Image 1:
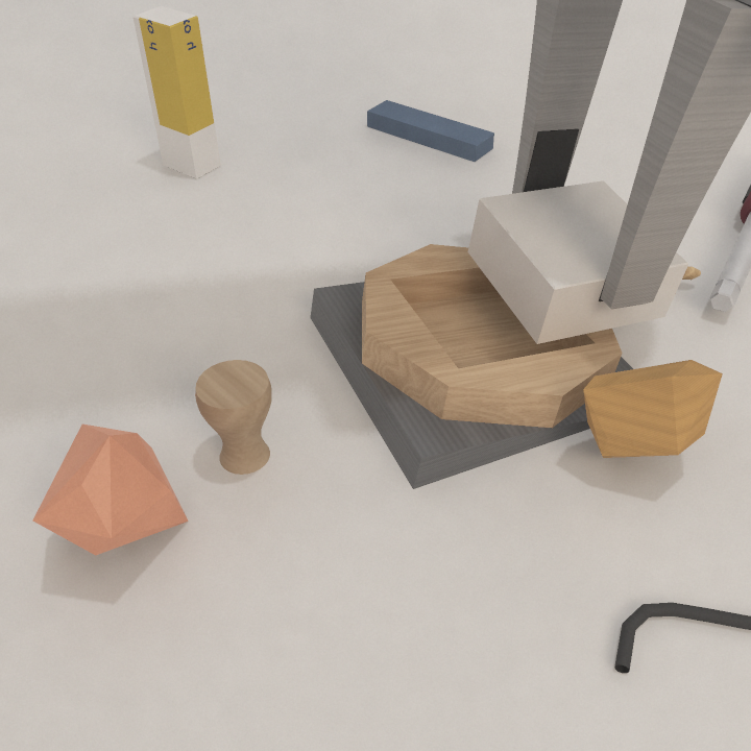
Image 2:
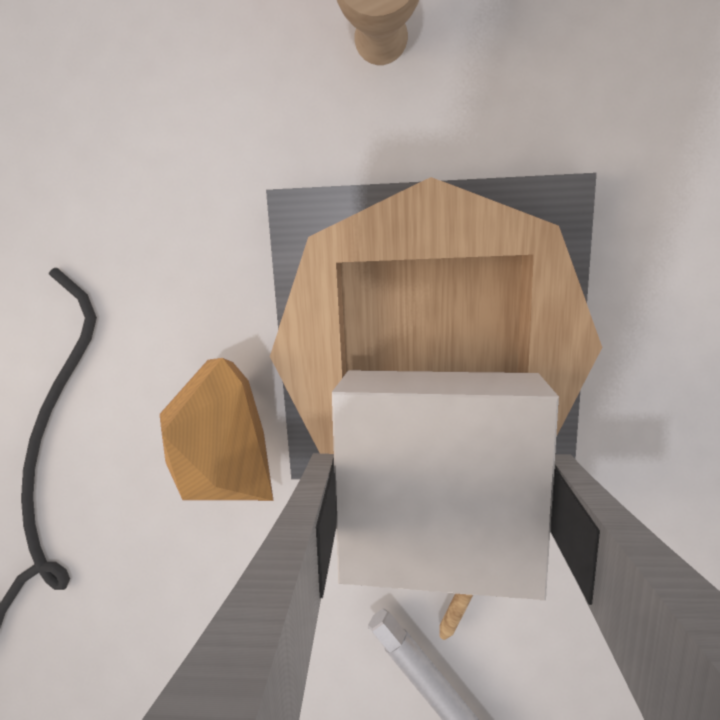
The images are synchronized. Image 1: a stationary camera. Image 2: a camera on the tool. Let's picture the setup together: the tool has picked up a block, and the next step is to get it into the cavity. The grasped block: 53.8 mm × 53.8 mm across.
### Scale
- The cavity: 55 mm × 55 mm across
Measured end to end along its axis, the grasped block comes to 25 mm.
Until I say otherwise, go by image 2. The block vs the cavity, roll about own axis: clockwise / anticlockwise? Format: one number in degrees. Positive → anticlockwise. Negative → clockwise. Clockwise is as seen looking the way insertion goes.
-1

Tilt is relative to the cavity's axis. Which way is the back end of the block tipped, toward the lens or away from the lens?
Toward the lens

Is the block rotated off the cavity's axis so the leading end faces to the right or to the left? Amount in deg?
4° right

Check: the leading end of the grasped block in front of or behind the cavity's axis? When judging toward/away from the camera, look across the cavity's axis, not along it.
behind

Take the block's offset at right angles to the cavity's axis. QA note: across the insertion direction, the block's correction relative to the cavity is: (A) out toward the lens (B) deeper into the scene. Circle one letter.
A
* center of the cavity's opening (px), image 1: (489, 310)
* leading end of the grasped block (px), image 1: (563, 284)
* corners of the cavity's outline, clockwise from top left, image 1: (390, 279), (515, 262), (595, 343), (458, 368)
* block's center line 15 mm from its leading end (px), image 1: (574, 252)
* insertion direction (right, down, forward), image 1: [-0.11, 0.77, 0.62]
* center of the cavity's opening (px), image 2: (433, 353)
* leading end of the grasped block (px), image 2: (439, 459)
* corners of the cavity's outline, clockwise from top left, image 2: (335, 262), (533, 254), (525, 438), (345, 441)
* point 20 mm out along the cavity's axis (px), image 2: (440, 372)
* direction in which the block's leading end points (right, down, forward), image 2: [0.15, -0.20, 0.97]
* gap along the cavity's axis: 5.8 mm
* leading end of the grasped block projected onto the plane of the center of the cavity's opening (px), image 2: (437, 450)
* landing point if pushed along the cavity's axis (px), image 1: (559, 297)
